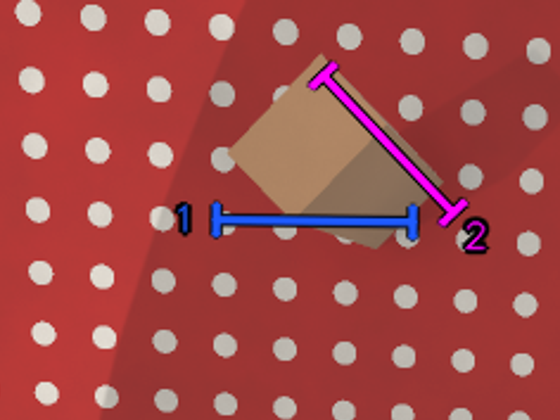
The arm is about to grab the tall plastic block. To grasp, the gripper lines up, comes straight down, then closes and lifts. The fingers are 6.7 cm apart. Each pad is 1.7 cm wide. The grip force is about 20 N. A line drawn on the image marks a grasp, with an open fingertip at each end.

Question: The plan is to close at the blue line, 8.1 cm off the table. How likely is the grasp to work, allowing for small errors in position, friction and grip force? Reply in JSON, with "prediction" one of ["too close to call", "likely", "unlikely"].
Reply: {"prediction": "unlikely"}
